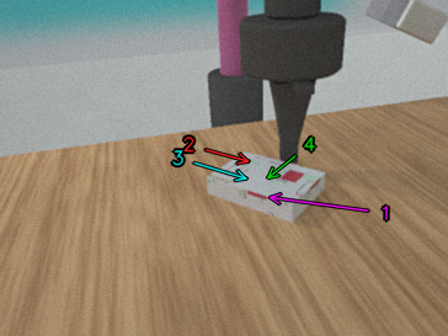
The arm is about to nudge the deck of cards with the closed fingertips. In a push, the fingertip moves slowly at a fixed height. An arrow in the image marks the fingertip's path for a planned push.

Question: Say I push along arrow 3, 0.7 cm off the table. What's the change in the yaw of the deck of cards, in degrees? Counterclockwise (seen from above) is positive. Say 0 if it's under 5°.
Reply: 0
